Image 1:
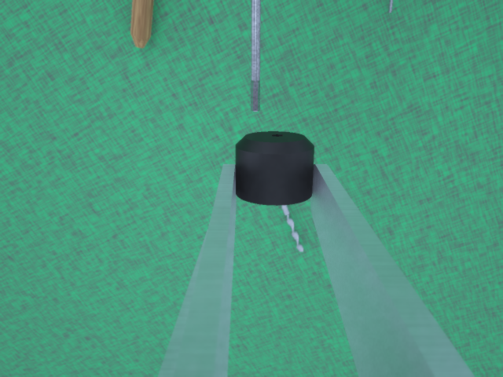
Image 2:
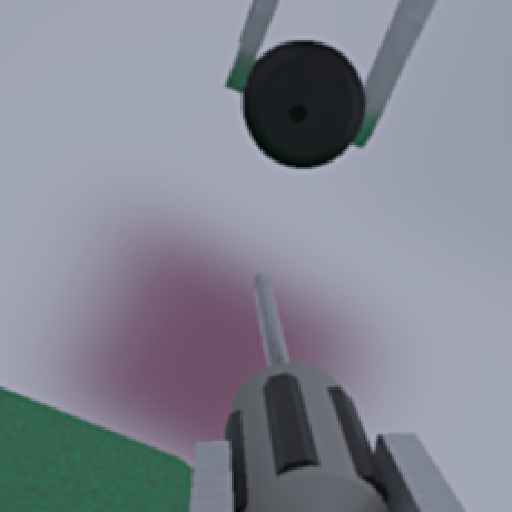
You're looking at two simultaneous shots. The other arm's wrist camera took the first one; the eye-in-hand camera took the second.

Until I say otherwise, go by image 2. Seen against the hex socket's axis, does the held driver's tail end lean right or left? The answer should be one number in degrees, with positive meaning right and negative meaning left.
0

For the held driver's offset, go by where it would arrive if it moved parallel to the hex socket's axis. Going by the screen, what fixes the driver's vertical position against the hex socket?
Bring it higher
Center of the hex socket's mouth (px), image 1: (277, 135)
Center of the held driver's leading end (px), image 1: (255, 110)
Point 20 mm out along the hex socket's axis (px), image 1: (279, 58)
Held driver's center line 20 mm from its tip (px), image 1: (255, 48)
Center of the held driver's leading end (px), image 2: (260, 280)
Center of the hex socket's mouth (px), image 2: (297, 113)
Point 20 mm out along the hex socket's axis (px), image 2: (306, 121)
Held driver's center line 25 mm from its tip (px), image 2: (267, 311)
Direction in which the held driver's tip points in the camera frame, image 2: [-0.02, -0.37, 0.93]
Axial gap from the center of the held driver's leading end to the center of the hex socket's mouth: 3.1 mm
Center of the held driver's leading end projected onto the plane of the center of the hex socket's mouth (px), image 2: (260, 277)
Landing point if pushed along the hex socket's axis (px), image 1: (255, 120)

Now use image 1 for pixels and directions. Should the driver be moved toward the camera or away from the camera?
toward the camera

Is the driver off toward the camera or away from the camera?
away from the camera
